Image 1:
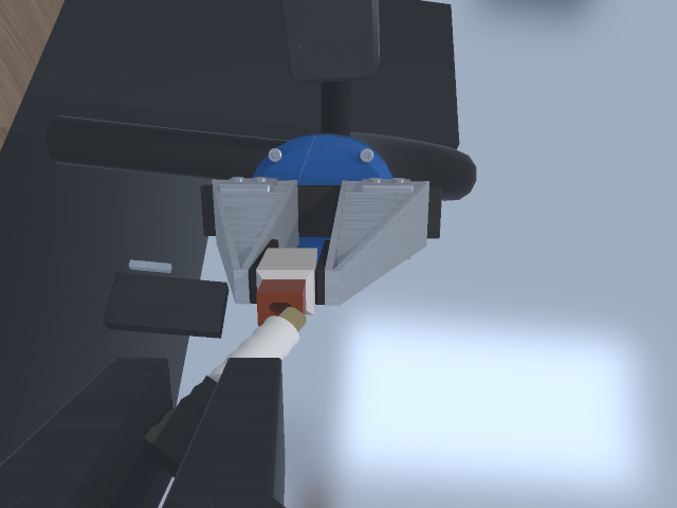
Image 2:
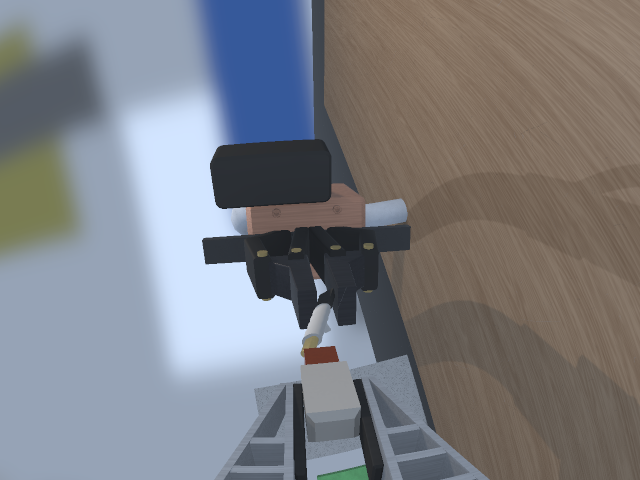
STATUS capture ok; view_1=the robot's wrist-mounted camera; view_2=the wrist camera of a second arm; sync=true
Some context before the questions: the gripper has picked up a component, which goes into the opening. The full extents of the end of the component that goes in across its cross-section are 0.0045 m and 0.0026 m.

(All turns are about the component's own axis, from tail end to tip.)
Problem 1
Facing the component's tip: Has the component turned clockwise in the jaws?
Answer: no

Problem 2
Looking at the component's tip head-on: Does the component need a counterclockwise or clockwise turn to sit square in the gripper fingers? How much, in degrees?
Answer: 31° clockwise

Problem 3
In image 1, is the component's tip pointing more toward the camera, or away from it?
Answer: away

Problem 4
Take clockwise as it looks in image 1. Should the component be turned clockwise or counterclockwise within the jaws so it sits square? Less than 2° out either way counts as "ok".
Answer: counterclockwise

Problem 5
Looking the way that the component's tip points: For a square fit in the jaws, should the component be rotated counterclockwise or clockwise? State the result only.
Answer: counterclockwise
